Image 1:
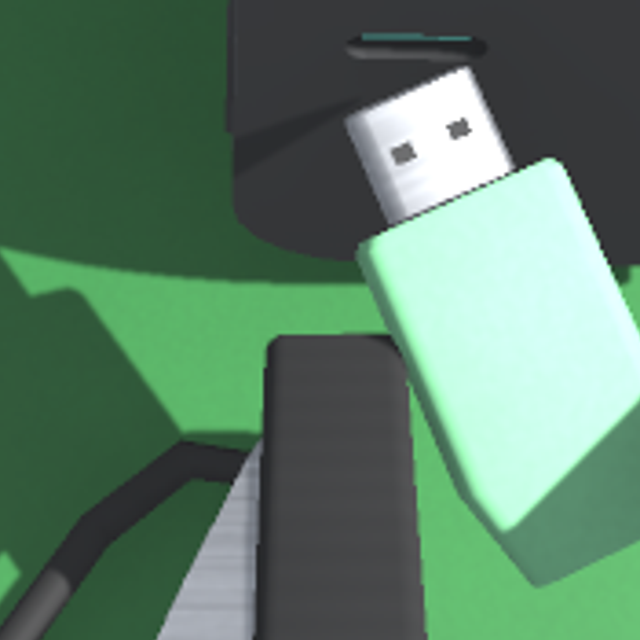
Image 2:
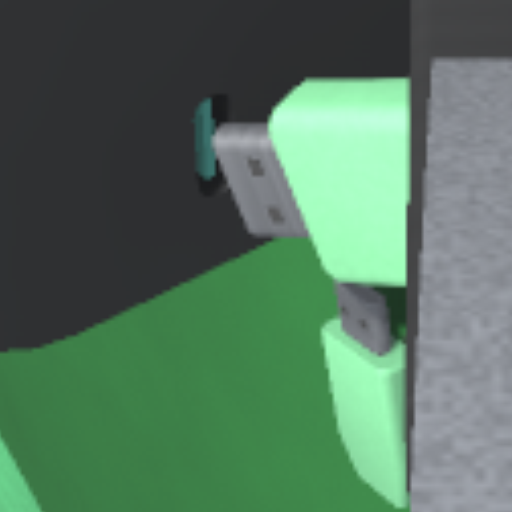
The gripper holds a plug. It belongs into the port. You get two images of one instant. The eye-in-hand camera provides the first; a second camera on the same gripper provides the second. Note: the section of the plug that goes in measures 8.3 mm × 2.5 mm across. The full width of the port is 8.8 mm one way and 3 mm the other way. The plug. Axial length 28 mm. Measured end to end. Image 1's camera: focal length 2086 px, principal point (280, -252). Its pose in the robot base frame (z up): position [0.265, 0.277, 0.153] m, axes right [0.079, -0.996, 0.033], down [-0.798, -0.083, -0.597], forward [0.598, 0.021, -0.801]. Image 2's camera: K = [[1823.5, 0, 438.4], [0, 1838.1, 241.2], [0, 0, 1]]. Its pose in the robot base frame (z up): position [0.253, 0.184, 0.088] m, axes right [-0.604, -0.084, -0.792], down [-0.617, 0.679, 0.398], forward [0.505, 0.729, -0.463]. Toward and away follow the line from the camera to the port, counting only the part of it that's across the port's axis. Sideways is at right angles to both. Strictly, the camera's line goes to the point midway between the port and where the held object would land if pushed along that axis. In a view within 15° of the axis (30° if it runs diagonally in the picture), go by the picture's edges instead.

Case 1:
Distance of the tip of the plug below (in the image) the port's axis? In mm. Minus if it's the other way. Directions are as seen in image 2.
0
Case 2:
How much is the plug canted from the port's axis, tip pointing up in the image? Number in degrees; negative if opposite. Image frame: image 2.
-30
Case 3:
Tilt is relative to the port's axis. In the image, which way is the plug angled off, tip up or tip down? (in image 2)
Tip down
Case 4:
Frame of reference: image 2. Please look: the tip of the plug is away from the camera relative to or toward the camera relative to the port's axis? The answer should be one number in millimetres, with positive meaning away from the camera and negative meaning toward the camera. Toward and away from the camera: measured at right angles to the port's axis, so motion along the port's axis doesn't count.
1
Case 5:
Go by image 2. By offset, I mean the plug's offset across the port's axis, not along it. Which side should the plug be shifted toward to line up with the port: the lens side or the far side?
the lens side
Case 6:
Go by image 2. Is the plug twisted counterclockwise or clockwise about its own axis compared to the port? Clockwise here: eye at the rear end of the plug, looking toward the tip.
Counterclockwise
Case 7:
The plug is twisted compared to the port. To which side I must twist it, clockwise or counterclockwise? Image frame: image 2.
Clockwise
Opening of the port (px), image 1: (416, 47)
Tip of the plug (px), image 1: (405, 91)
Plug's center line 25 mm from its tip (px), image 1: (584, 495)
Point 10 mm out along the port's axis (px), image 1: (423, 200)
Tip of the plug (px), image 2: (239, 179)
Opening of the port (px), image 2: (215, 146)
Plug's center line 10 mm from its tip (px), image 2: (355, 183)
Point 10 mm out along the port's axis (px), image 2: (299, 230)
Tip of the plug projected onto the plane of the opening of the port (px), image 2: (215, 155)
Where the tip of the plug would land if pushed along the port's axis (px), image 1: (404, 47)
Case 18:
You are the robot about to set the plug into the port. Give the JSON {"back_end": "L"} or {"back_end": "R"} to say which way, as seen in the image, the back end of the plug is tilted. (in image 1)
{"back_end": "R"}
